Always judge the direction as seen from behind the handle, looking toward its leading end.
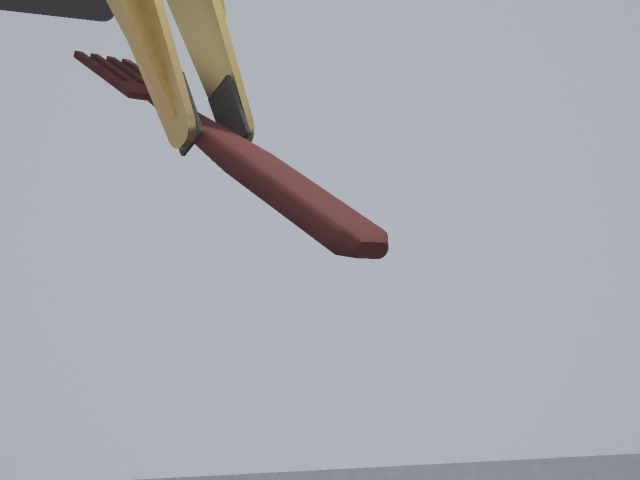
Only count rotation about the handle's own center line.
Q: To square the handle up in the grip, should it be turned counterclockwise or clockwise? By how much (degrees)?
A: Clockwise, 5°
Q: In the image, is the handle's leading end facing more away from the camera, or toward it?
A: Toward
